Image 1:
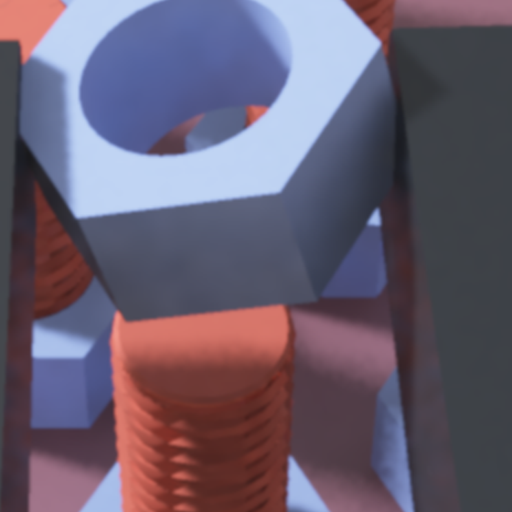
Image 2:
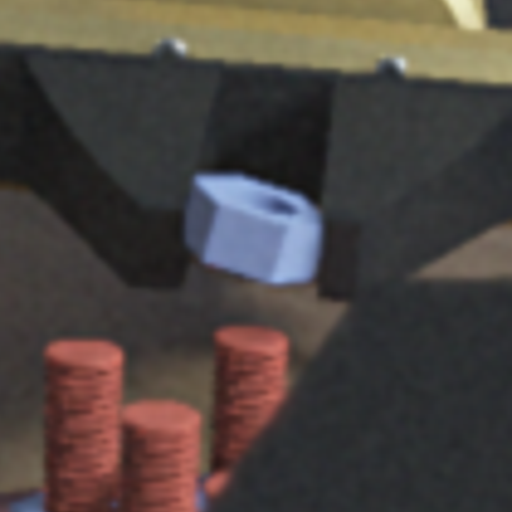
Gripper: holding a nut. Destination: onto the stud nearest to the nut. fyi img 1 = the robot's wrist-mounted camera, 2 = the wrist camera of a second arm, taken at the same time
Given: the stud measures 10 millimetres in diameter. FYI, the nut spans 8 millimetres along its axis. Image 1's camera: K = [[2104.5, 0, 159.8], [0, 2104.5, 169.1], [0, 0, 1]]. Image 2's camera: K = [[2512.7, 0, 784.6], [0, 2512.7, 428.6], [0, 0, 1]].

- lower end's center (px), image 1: [226, 185]
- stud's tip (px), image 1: [202, 327]
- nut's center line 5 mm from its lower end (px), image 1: [202, 119]
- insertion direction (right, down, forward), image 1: [0.02, 0.66, 0.75]
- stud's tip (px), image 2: [250, 336]
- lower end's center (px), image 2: [244, 259]
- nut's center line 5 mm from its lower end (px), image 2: [255, 225]
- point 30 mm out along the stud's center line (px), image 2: [260, 120]
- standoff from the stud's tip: 11.0 mm
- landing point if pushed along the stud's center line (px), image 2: [241, 337]
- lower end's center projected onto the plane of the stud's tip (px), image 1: [226, 319]
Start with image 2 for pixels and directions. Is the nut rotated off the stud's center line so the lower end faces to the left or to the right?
left
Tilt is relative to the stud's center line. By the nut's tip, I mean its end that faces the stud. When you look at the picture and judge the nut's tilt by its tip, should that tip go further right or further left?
The tip should go further right.
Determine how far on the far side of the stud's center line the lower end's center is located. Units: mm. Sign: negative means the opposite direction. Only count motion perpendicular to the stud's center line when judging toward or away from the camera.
-0.4
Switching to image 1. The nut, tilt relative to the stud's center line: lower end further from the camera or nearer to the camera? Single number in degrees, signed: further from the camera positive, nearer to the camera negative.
1
